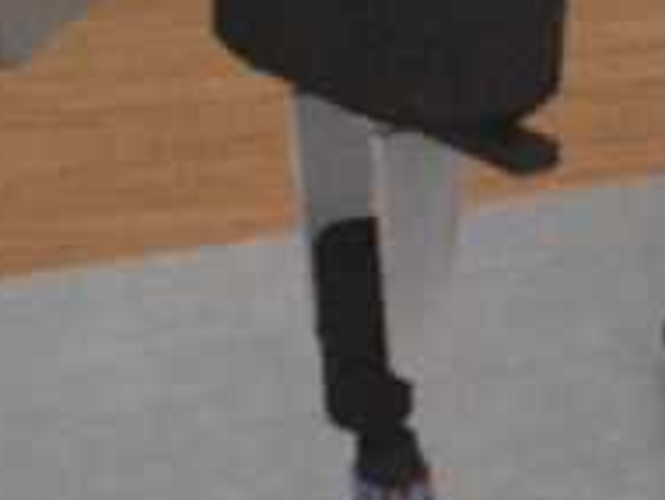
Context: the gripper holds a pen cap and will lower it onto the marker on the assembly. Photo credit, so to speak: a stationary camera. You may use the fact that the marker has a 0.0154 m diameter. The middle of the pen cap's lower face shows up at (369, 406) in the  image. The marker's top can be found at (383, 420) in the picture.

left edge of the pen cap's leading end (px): (324, 410)
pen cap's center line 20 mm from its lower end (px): (365, 335)
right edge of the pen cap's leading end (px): (413, 403)
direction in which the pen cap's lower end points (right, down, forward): [0.03, 0.74, 0.67]
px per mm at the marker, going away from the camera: 2.6
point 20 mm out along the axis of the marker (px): (373, 344)
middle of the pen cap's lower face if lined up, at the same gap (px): (381, 410)
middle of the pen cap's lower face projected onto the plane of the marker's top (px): (370, 417)
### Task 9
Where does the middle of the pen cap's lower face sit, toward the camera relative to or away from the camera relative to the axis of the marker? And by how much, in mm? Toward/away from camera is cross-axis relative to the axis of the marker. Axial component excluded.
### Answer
away, 1.8 mm
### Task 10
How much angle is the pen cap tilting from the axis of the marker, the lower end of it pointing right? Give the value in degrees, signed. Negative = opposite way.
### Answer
-4
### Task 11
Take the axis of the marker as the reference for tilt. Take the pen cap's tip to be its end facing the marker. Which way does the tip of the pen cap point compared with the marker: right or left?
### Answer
Left
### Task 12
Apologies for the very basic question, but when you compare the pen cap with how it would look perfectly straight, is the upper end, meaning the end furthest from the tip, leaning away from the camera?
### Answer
No
